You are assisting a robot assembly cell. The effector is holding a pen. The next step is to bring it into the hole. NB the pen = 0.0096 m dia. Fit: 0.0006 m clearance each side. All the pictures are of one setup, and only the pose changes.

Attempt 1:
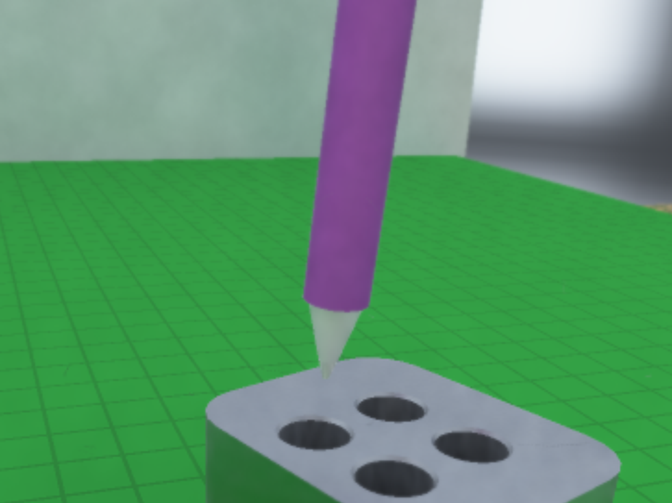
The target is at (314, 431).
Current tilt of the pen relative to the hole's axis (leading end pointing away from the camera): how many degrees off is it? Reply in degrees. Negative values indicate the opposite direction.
+2
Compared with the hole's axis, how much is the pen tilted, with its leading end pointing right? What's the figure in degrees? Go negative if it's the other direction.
-4
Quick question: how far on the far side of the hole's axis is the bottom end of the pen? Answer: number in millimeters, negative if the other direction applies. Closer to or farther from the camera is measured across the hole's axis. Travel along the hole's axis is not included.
+1.6
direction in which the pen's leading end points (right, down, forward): [-0.10, 0.89, 0.44]
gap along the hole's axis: 8.2 mm

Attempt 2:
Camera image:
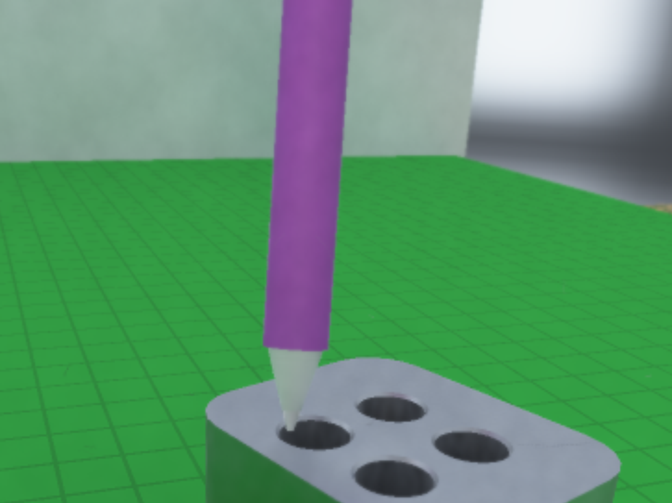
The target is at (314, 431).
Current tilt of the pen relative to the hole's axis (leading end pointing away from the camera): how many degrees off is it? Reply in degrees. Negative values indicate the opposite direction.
-15
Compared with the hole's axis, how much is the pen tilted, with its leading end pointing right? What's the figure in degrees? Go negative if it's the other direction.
-1
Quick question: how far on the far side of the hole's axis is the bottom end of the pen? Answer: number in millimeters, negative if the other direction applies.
-3.0
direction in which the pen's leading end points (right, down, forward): [-0.06, 0.99, 0.15]
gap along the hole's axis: 1.5 mm

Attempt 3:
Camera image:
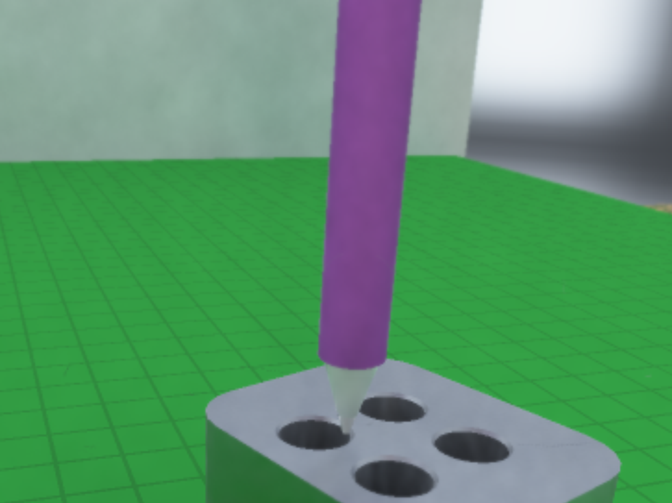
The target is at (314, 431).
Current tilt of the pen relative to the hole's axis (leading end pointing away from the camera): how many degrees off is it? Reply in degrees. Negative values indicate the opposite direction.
+4
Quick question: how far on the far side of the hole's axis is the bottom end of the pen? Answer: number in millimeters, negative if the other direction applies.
-3.5
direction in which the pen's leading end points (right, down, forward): [-0.03, 0.89, 0.46]
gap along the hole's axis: 2.0 mm

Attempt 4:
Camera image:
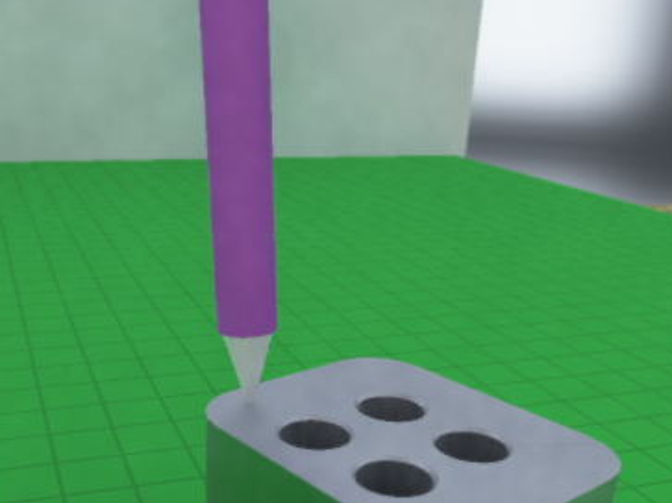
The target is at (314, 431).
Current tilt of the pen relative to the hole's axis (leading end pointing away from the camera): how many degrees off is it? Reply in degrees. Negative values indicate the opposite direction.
-3
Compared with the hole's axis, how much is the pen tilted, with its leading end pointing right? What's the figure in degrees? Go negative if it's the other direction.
+4
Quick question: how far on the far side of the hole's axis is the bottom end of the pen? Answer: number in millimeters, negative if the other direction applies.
+9.6
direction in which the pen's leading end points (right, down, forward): [0.03, 0.93, 0.35]
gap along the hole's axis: 0.2 mm

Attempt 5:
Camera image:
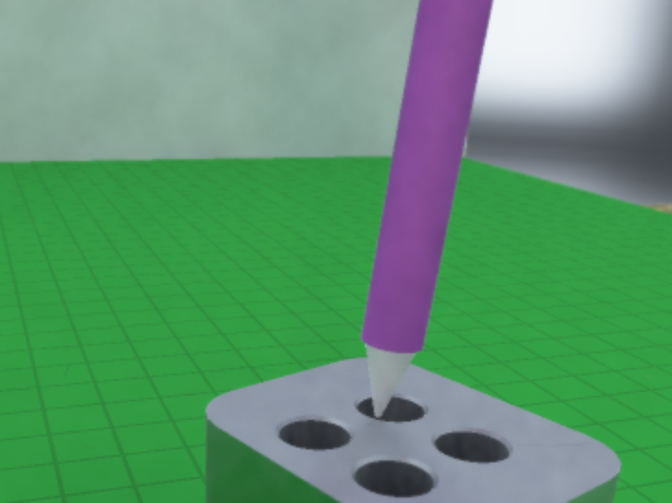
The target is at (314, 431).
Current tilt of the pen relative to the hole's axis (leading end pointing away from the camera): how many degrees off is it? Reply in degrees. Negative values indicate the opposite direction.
-2
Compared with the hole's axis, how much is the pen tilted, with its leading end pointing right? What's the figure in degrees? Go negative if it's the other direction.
-5
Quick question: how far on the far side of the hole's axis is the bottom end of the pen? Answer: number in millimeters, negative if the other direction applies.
+7.2
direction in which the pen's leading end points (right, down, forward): [-0.12, 0.92, 0.38]
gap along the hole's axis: 0.2 mm

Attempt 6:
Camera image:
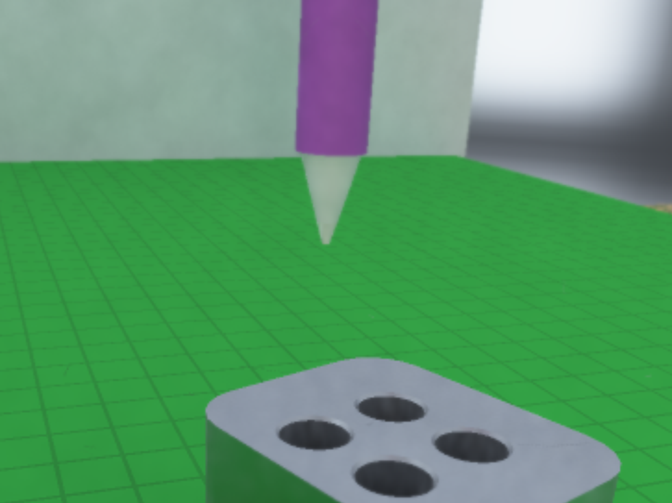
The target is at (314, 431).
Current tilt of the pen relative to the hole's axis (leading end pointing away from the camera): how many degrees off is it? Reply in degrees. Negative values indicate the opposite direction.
0
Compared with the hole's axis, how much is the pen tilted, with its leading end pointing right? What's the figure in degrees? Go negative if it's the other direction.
0
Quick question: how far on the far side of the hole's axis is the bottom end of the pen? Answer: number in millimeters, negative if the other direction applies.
0.0
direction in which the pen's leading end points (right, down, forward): [-0.03, 0.92, 0.40]
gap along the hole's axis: 28.9 mm

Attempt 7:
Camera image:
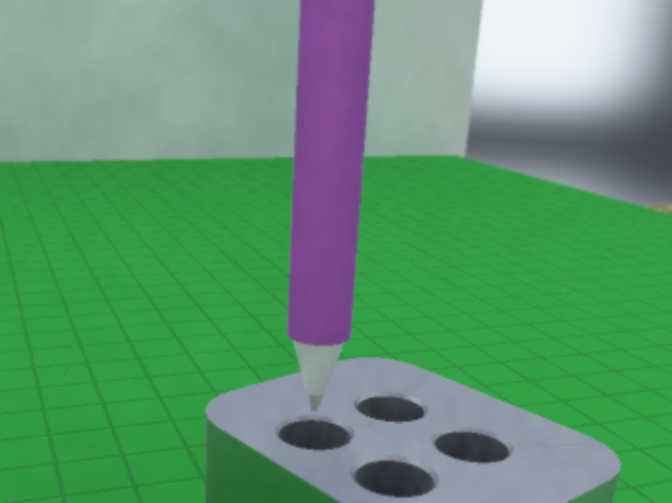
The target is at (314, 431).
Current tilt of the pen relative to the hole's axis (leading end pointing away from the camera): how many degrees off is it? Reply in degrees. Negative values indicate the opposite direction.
0
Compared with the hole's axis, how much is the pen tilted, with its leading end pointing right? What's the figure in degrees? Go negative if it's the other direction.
0
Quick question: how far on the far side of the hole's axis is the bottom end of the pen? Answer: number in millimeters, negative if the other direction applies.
+4.1
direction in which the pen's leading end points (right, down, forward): [-0.03, 0.92, 0.40]
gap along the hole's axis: 1.8 mm

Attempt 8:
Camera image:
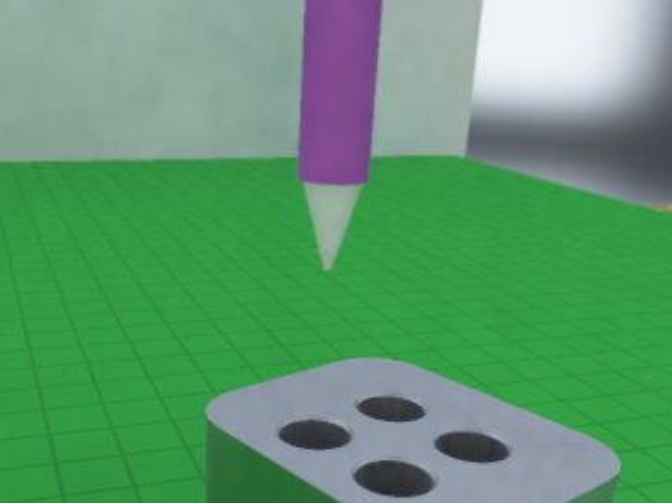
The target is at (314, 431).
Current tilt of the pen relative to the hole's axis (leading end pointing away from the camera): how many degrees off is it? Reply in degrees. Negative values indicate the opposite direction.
0
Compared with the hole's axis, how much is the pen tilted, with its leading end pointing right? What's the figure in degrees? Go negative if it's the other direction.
0
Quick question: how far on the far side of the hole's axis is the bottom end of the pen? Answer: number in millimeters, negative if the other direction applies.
-0.3
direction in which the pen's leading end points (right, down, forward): [-0.03, 0.91, 0.40]
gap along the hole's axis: 25.3 mm
